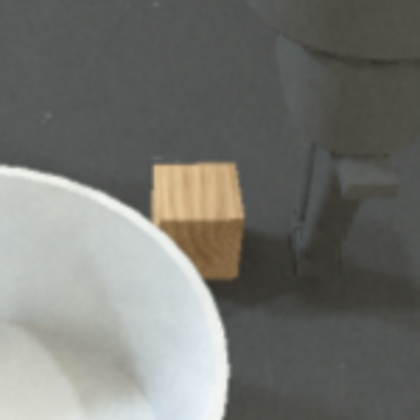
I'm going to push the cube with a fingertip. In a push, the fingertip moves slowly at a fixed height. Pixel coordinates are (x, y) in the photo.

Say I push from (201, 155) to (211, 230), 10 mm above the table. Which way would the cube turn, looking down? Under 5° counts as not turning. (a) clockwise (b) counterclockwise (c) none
a
